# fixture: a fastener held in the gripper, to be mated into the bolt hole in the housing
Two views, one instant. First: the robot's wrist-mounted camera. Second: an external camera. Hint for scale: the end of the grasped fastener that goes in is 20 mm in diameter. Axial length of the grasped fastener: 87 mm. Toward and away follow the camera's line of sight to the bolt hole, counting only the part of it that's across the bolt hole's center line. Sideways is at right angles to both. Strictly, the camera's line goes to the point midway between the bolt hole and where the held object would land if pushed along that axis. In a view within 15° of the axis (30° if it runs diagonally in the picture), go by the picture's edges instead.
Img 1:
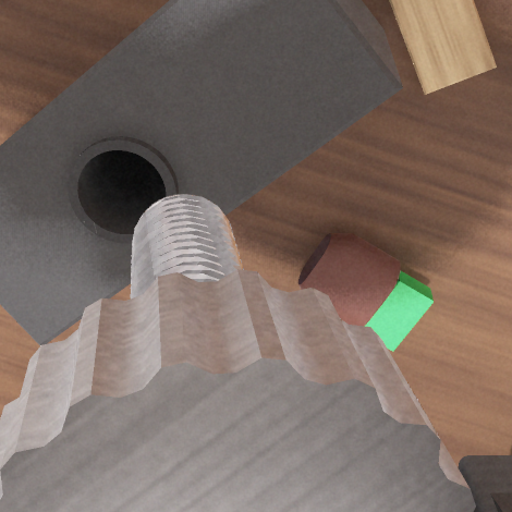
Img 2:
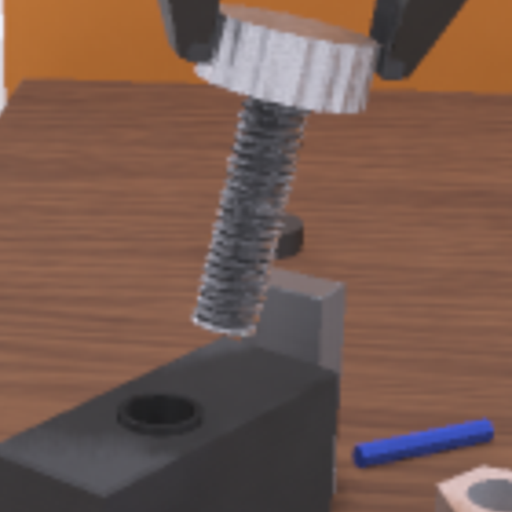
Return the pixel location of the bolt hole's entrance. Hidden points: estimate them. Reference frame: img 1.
(121, 193)
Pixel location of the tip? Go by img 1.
(183, 239)
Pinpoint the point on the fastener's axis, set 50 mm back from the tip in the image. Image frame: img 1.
(200, 374)
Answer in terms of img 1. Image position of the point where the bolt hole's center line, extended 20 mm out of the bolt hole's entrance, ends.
(97, 229)
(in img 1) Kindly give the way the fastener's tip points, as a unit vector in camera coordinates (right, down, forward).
[-0.09, -0.30, 0.95]
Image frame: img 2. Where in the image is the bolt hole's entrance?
(160, 410)
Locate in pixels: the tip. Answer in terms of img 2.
(223, 325)
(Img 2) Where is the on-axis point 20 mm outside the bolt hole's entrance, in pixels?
(161, 346)
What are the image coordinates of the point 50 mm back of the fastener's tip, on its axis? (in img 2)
(264, 157)
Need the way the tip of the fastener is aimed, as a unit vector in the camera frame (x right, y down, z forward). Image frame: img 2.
[-0.20, 0.91, 0.36]
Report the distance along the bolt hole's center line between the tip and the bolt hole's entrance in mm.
24.8 mm
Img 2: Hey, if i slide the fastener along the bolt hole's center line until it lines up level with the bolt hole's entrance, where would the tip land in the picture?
(221, 404)
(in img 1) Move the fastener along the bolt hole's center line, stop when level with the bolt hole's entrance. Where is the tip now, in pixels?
(202, 192)
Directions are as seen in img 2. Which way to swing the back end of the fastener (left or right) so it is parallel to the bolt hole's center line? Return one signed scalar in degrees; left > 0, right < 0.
12
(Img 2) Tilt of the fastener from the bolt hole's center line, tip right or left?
Left
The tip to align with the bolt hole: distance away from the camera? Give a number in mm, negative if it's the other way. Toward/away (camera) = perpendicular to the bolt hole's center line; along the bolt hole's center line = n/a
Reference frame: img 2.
-5.0
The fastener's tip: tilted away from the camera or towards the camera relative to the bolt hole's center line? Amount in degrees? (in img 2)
Towards, 6°
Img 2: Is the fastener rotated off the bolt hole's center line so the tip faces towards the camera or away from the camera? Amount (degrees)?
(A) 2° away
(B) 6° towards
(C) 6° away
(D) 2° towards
B
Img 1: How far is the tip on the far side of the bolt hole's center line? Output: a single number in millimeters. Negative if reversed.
-9.6
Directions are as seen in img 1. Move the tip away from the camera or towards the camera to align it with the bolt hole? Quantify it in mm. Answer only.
Away, 9.6 mm
